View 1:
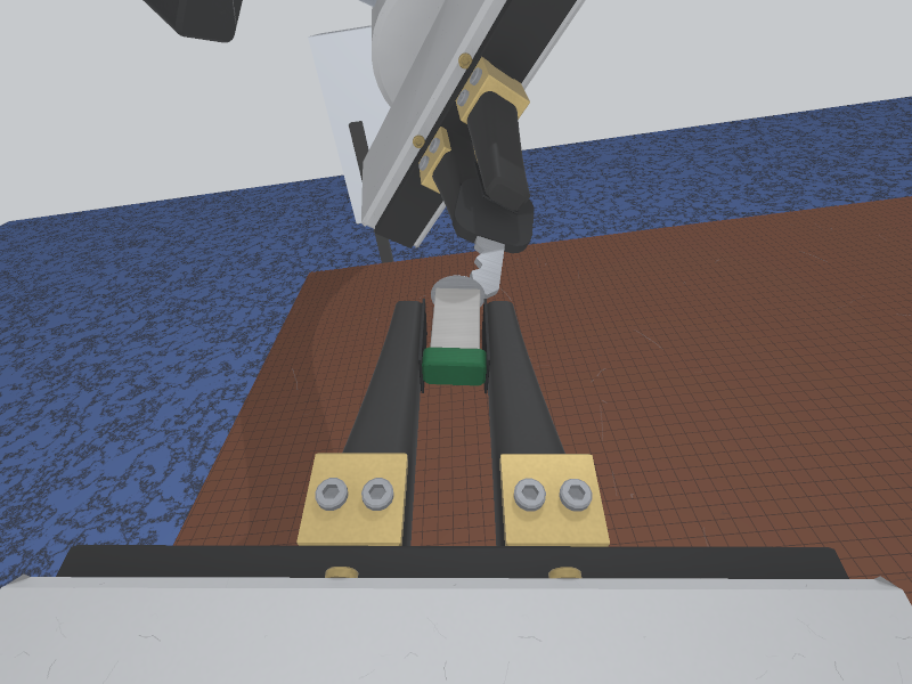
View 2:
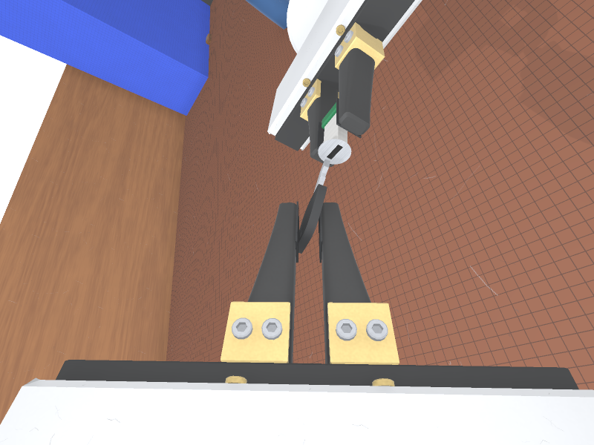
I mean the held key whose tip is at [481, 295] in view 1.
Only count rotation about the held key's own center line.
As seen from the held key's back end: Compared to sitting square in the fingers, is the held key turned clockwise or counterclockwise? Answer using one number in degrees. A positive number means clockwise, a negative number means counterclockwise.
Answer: +16
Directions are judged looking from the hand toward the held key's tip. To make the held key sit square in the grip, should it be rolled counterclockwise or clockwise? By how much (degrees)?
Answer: Counterclockwise, 16°
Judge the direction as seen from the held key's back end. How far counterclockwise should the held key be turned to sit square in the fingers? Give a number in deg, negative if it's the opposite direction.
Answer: +16
